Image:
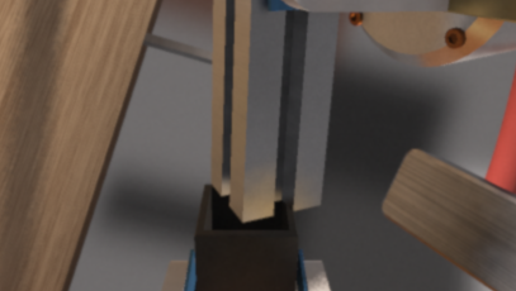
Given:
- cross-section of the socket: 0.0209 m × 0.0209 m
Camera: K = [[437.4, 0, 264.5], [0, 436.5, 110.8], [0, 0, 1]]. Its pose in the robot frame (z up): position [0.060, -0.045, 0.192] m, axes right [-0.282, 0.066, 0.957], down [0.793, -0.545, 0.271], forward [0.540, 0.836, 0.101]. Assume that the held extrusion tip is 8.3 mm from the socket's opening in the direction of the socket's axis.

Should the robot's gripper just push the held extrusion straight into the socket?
Not yet. Tilt the held extrusion's back end 2.3° towards the camera, pivoting on its leading end. Twist it 24.6° clockwise, as seen from its back end. Shift the held extrusion 4.2 mm left and 6.9 mm away from the camera. Then guide it straight in.
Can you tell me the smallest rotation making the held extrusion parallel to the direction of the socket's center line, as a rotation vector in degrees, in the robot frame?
[-1, -1, 2]
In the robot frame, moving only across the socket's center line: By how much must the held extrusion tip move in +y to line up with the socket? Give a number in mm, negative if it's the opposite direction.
6.4
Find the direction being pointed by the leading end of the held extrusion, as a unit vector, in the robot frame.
[0.93, -0.27, 0.24]
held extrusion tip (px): (263, 193)
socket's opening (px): (247, 206)
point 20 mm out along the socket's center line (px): (247, 137)
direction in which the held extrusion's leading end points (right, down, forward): [-0.05, 0.95, 0.30]
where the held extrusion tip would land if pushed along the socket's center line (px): (262, 222)
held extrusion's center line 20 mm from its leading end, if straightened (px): (265, 117)
